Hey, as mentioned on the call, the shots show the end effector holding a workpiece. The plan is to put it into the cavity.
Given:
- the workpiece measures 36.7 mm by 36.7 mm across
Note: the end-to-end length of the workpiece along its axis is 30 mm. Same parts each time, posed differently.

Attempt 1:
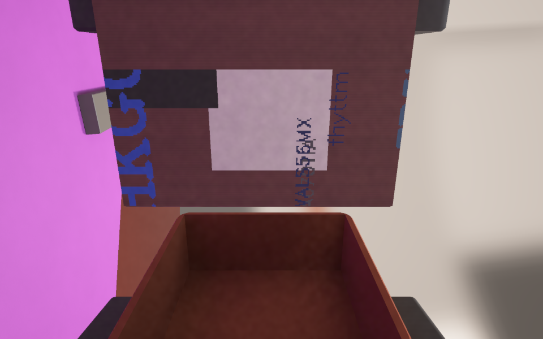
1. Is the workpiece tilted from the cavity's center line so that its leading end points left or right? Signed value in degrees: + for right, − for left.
0

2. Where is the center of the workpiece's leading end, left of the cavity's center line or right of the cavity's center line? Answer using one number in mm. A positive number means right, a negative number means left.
0.0

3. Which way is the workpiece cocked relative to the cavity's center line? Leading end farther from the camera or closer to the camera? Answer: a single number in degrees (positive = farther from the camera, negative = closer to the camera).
0

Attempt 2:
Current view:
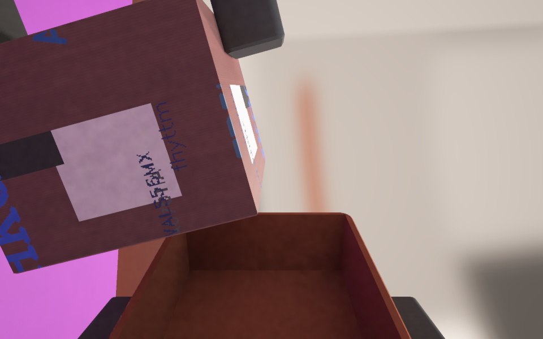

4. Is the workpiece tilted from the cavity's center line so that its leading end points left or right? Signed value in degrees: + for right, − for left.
14

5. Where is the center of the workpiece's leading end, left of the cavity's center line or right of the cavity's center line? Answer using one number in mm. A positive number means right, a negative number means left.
-17.4

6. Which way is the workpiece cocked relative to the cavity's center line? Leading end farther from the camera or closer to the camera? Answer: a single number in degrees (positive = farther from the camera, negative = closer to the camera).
-8

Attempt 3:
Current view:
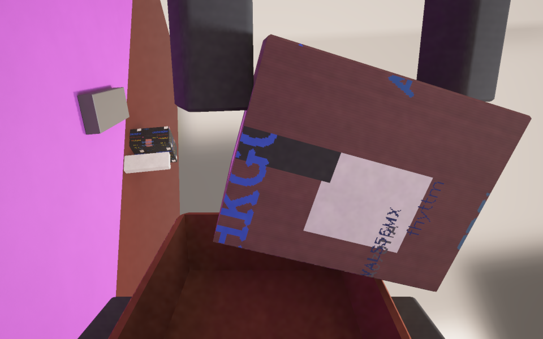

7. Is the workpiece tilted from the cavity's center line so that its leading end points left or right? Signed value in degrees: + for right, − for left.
-16

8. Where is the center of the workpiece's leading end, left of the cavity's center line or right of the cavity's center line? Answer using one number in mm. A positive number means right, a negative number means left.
9.9

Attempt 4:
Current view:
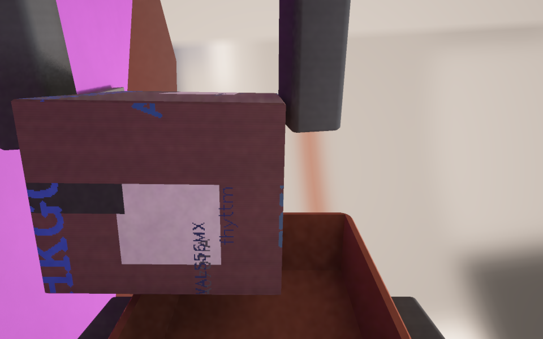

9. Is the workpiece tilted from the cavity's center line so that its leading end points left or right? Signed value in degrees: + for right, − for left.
-1

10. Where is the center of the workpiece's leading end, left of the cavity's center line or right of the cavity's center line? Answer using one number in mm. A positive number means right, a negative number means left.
-14.8

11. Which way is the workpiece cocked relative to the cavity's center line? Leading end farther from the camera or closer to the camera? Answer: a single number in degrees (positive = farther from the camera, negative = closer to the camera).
-4

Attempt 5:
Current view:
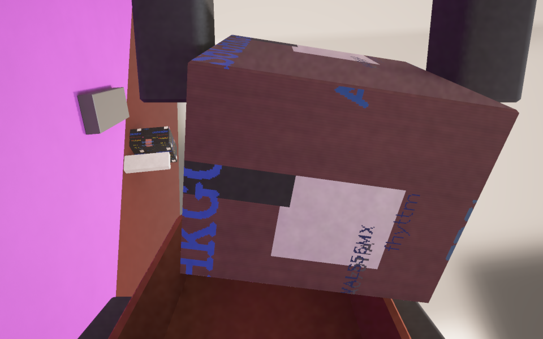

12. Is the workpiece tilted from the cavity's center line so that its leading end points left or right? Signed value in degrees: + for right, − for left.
-8

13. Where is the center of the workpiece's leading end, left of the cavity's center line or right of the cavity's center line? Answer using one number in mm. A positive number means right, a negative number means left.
7.2

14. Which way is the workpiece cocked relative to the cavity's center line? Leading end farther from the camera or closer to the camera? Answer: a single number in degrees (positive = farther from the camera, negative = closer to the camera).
7

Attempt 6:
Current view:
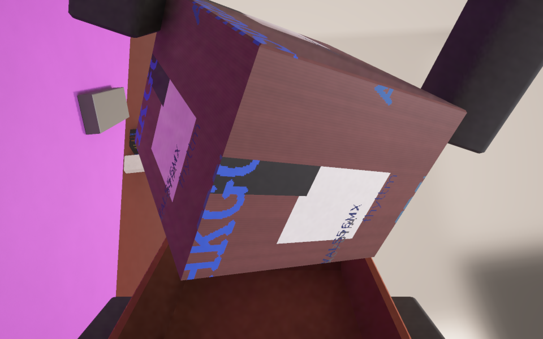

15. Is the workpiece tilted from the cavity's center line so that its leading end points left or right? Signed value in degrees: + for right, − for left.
-20

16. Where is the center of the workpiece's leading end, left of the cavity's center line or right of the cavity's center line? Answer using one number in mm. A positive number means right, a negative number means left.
-2.6

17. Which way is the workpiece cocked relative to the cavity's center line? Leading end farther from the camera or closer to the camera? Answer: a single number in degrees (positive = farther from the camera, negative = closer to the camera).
8

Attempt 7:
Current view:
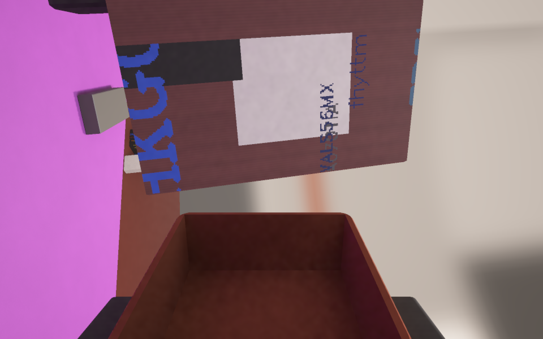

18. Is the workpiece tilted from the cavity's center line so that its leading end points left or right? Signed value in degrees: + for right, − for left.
3

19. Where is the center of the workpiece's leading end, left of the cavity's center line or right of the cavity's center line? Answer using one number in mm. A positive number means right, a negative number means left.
0.0

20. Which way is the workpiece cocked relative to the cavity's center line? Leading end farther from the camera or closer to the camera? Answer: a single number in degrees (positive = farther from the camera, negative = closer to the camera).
3

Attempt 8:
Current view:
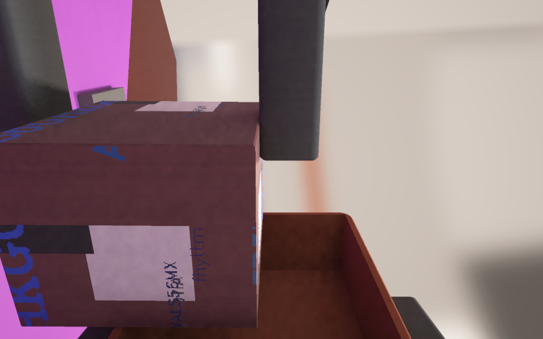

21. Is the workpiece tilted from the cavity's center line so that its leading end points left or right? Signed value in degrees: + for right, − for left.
0

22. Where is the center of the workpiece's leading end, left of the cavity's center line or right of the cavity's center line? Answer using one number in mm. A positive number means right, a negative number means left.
-18.5

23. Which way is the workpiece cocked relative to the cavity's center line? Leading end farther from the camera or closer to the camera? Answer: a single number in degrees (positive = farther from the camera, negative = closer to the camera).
1
